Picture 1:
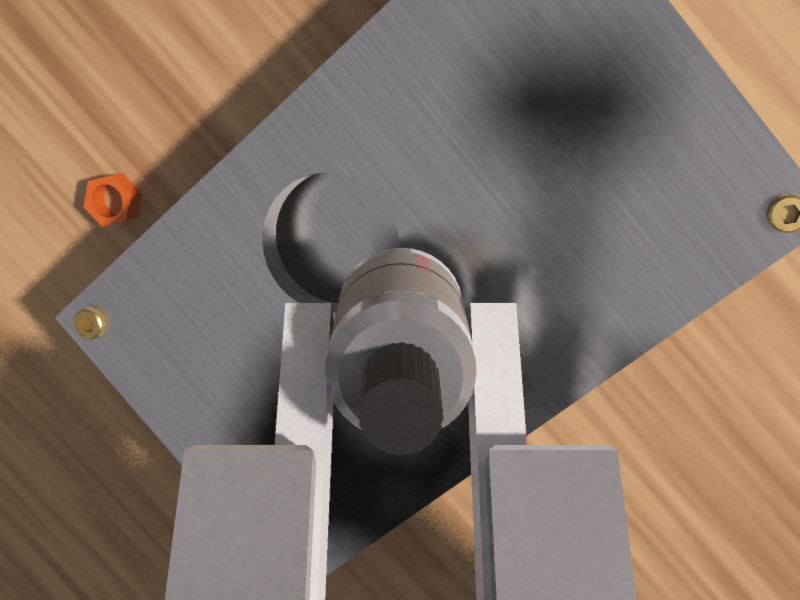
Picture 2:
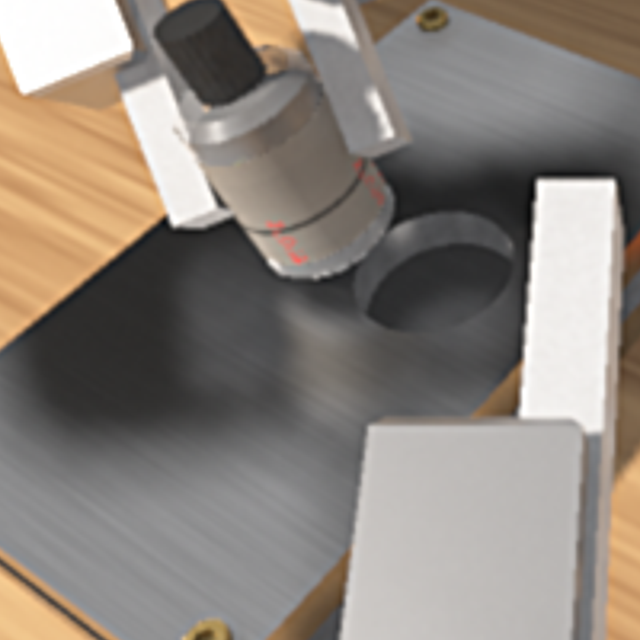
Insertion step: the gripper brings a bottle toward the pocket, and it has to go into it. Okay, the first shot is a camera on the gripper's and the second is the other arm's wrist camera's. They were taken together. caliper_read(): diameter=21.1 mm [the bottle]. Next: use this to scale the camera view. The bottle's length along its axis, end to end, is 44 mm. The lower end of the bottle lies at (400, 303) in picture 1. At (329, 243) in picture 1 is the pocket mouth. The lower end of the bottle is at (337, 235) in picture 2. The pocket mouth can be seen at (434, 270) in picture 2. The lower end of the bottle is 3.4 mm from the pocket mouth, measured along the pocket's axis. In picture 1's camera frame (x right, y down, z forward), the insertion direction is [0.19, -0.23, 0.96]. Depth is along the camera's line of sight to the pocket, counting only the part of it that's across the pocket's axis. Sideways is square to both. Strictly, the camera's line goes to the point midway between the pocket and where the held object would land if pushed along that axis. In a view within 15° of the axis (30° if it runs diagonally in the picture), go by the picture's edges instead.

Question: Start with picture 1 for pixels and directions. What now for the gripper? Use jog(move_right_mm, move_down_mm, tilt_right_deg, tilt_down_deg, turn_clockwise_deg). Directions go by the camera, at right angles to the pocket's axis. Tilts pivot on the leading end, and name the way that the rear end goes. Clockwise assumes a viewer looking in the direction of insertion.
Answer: jog(-13.5, -9.6, -11, -6, 0)
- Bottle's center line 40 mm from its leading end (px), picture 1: (400, 404)
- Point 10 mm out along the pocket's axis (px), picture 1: (313, 253)
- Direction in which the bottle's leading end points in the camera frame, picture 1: [0.00, -0.33, 0.94]
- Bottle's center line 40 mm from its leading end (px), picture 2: (202, 38)
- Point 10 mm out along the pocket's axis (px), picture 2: (419, 226)
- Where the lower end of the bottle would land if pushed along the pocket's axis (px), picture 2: (343, 250)
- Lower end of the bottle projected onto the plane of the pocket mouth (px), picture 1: (404, 299)
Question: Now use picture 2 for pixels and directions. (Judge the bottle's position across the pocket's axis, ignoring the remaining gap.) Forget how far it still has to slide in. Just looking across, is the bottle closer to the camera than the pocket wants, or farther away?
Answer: farther away
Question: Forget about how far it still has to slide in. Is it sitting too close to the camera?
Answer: No
